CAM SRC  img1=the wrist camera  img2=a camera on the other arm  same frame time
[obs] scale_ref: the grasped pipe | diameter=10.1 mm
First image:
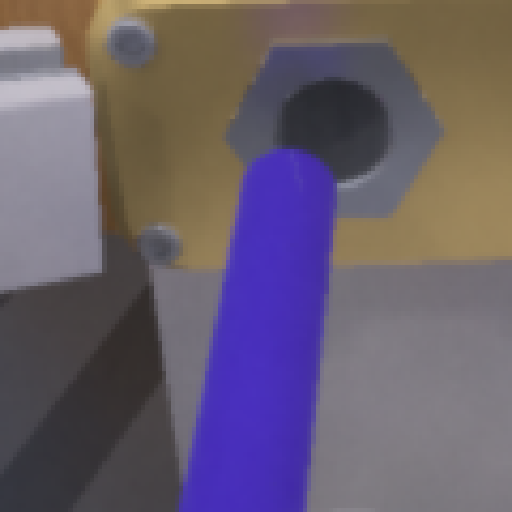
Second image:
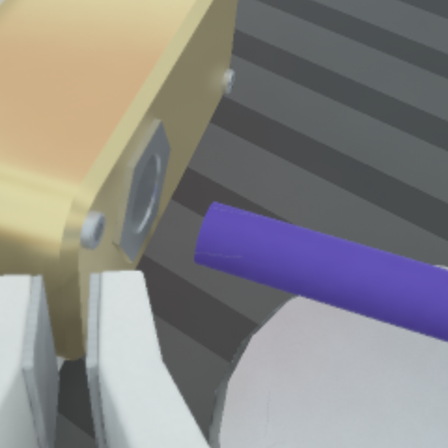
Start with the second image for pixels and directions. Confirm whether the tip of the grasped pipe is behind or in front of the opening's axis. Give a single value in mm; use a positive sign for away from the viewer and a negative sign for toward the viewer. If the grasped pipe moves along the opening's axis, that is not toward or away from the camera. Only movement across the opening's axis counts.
-3.0

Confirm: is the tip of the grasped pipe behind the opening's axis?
no

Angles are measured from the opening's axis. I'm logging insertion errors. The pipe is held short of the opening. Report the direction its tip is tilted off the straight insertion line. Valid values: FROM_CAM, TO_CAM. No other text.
FROM_CAM

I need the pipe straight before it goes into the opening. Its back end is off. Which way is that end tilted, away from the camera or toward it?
Toward the camera.
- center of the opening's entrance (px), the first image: (334, 134)
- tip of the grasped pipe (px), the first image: (289, 192)
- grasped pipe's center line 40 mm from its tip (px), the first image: (254, 432)
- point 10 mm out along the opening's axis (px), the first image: (333, 181)
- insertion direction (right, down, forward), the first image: [0.00, -0.67, 0.74]
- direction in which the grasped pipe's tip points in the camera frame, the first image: [0.04, -0.66, 0.75]
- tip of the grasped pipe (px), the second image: (205, 232)
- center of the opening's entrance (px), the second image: (146, 194)
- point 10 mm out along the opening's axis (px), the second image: (205, 209)
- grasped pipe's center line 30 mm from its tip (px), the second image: (398, 290)
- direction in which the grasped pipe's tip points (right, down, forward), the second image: [-0.92, -0.29, 0.24]
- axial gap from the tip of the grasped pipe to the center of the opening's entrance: 11.5 mm
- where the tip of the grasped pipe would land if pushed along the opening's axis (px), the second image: (136, 213)
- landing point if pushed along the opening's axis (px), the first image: (292, 138)

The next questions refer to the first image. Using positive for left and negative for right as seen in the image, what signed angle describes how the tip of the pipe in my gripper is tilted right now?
-2.5°
